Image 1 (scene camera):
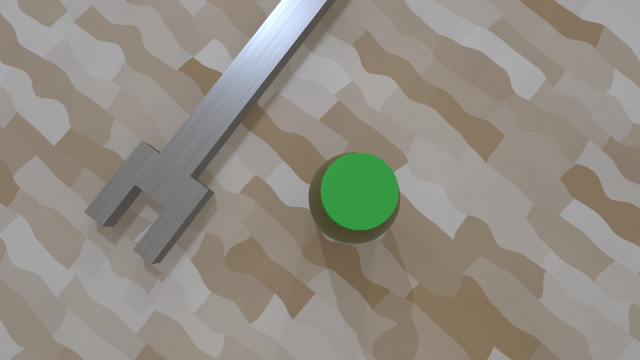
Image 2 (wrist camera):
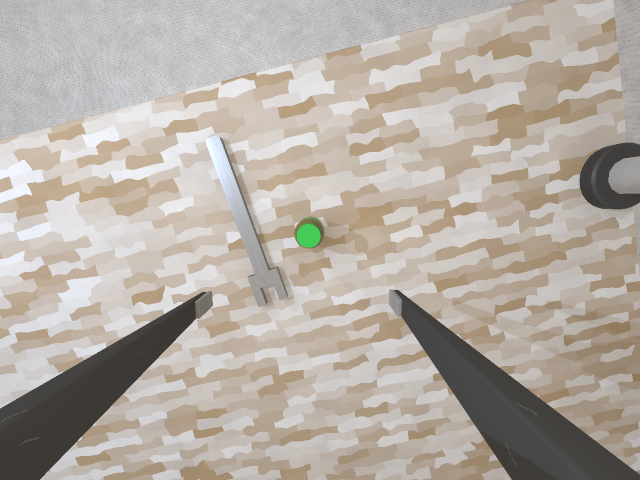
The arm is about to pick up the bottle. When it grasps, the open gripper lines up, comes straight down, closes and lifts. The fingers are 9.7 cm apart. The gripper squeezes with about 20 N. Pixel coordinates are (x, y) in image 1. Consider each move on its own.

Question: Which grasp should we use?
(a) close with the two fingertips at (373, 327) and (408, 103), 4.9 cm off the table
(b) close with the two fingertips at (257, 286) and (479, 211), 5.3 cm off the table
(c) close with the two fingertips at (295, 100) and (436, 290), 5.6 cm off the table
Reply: (c)

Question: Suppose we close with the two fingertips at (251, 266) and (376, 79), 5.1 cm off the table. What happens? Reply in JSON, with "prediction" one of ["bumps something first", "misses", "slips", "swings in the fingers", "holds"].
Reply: {"prediction": "slips"}

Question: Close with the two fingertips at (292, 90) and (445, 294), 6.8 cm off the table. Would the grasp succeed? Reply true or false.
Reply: true

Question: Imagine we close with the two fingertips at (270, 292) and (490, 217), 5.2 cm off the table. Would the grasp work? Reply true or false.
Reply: false

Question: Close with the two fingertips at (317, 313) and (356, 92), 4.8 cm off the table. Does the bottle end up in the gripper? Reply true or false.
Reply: true

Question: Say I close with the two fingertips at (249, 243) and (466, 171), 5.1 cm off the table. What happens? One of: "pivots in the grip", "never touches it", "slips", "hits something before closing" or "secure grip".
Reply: secure grip

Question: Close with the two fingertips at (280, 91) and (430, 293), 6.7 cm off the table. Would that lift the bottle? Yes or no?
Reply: Yes

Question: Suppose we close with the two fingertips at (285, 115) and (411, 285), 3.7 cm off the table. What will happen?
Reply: It's held firmly, and lifts cleanly.
